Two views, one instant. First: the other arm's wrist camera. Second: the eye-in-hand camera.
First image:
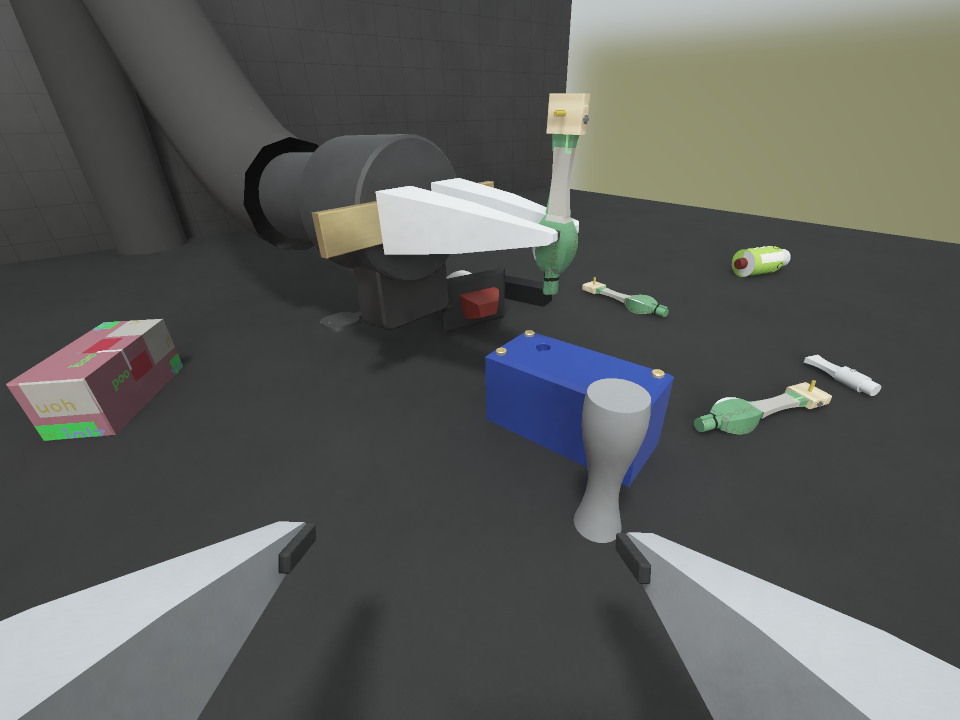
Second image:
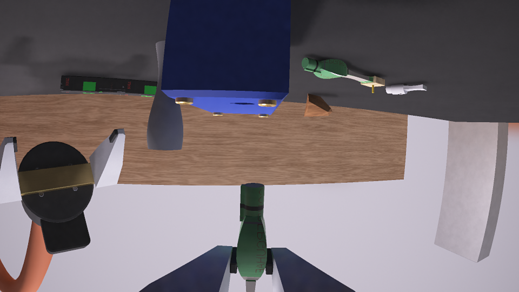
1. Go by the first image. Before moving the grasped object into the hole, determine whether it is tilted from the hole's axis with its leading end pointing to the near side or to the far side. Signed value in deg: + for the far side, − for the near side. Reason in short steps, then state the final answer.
If it were straight, the grasped object would be seen about 70° from end-on
It's seen about 68° from end-on
Its back end leans 70 - 68 = 2° to the near side, so its leading end points to the far side
So: 2

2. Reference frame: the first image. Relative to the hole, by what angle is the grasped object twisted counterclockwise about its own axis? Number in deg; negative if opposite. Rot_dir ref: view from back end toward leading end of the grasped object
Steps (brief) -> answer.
Across its leading end, its midline runs from [543, 290] to [556, 293]
Matched to the hole, that would run from [543, 290] to [556, 293]
So it's rolled about 0°
So: 0

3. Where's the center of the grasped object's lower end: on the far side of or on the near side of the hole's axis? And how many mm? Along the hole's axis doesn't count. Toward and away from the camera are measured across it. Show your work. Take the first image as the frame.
The first image: leading end at [550, 291], hole at [543, 347]
The second image: leading end at [254, 185], hole at [244, 103]
Let g be the gap along the axis, d the offset away from the first image's camera, and s the offset to the right in the first image
s ≈ 1.7 mm
In the first image it looks 25.8 mm out along the axis: 0.89 g + 0.46 d = 25.8
In the second image it looks 4.3 mm across the axis (right is positive): 0.83 d + 0.55 s = 4.3
Solving: g = 26.9 mm, d = 4.1 mm
So: 4.1 mm to the far side

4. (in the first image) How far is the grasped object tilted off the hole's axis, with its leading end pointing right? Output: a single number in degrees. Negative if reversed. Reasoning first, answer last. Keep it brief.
Leading end at [550, 291]
50 mm back along its center line: [561, 176]
If it were straight, that would be at [557, 175]
The difference has a component of 4.3 px right
At about 2.49 px/mm, that's 4.3 / 2.49 = 1.7 mm
Its back end leans asin(1.7 / 50) = 2° that way, so its leading end points left
So: -2
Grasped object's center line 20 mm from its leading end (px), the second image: [252, 239]
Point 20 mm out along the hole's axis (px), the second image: [242, 163]
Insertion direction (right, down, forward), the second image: [0.04, -1.00, -0.06]
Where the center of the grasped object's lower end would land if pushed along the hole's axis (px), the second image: [257, 104]
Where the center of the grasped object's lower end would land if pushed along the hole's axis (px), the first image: [546, 343]

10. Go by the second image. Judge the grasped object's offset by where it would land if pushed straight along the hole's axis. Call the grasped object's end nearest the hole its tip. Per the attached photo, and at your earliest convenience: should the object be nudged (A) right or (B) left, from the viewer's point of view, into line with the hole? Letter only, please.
B

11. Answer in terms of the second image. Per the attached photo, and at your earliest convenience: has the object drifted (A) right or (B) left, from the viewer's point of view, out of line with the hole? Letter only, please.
A
